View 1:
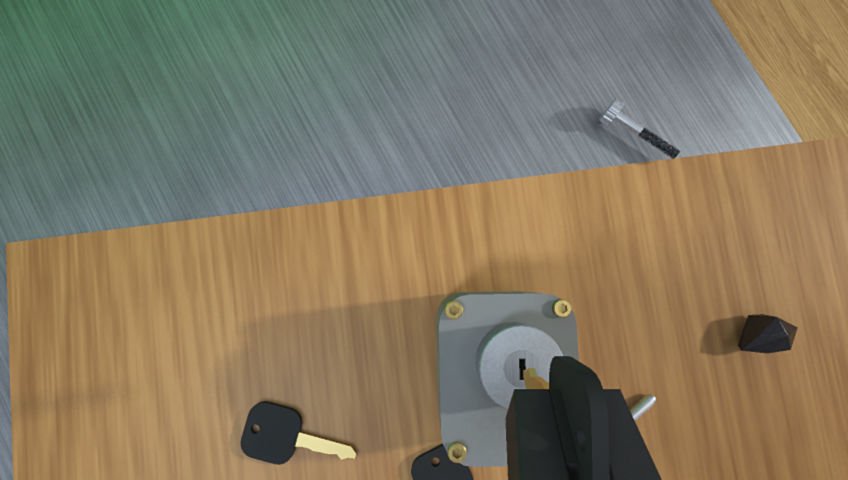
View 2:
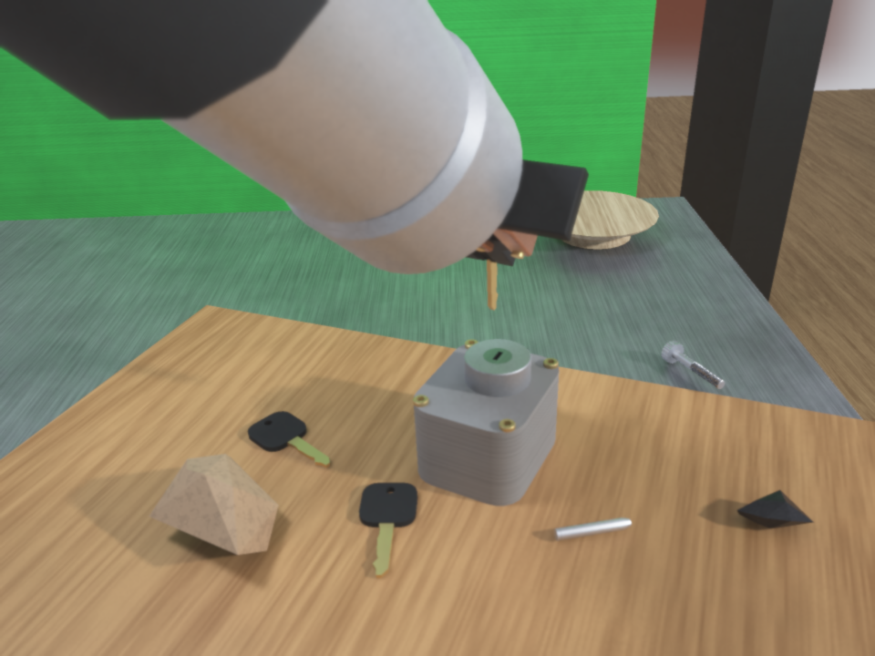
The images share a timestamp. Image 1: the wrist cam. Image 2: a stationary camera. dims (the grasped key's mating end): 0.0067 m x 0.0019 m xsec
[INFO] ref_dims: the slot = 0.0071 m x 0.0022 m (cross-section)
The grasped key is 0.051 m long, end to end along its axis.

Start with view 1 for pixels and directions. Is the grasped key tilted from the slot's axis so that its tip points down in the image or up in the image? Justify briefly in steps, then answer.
Tip at x=526, y=373
50 mm back along its center line: x=598, y=449
If it were straight, that would be at x=597, y=436
The difference has a component of 13.2 px down in the image
At about 6.15 px/mm, that's 13.2 / 6.15 = 2.1 mm
Its back end leans asin(2.1 / 50) = 2° that way, so its tip points up in the image
Answer: Up
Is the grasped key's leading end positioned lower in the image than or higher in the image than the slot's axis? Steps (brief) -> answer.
Tip at x=526, y=373, slot at x=522, y=369
Gap along the axis ≈ 21.2 mm
Pushed straight in, it lands at x=511, y=359
Its miss has a component of 9.1 px up in the image
Scale that way ≈ 3.04 px/mm
Offset = 9.1 / 3.04 = 3.0 mm
Answer: Higher
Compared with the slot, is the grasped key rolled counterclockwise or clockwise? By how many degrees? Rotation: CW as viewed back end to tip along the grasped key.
Clockwise, 1 degree
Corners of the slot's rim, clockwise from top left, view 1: x=518, y=358, x=525, y=358, x=526, y=379, x=519, y=379
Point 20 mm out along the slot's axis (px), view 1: x=538, y=383
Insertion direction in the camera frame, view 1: [0.00, 0.10, 1.00]
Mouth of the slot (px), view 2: x=497, y=355
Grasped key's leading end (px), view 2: x=493, y=308
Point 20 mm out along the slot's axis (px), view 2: x=497, y=315
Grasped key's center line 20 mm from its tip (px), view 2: x=492, y=267
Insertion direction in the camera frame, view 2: [0.04, 0.86, 0.51]
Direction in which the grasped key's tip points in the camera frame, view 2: [0.06, 0.84, 0.54]
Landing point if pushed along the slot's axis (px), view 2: x=493, y=350
